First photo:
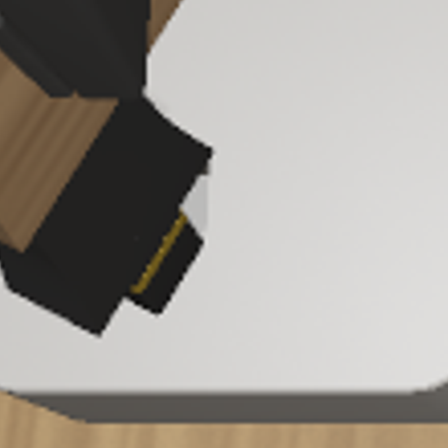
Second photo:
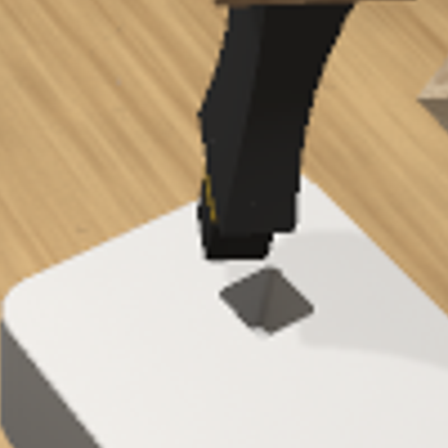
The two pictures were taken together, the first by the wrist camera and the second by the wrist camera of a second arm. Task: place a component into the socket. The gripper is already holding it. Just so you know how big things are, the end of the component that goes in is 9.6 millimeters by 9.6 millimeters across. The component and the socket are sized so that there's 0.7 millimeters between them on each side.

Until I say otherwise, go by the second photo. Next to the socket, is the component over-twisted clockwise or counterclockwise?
clockwise

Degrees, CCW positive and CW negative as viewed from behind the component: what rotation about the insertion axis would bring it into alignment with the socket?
28°

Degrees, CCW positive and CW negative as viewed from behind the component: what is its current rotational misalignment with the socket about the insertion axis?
-28°

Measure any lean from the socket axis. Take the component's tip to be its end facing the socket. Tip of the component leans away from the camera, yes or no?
Yes

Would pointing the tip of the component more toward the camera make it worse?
No

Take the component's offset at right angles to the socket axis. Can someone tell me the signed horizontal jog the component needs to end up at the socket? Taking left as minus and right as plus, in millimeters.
+7.0 mm

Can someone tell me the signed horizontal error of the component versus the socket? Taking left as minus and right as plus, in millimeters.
-7.0 mm

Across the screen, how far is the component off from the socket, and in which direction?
7.0 mm to the left

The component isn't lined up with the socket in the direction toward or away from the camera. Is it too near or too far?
Too far

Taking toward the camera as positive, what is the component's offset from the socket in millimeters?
-5.8 mm
